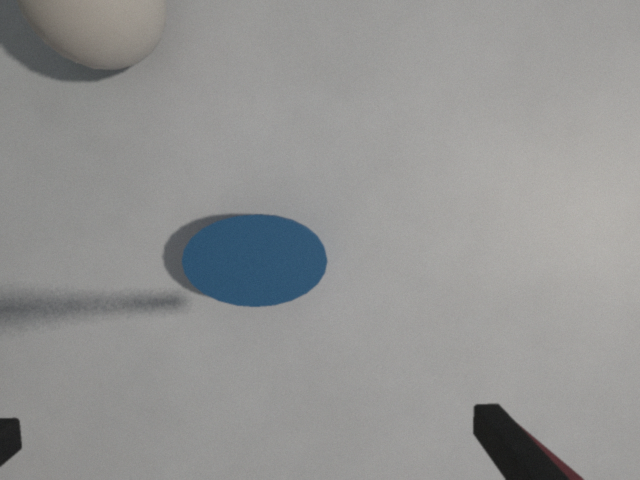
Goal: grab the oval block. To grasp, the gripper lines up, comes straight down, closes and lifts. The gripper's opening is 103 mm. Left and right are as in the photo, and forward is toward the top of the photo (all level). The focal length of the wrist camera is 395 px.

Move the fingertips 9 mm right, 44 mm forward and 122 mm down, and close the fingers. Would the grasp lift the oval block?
No

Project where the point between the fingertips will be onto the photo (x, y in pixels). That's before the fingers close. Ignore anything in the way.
(300, 216)

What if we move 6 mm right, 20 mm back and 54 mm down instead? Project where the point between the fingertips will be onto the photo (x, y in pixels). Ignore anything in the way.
(290, 395)

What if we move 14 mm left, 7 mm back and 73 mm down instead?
(242, 344)

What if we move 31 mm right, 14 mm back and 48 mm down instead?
(359, 387)

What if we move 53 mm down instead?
(272, 344)
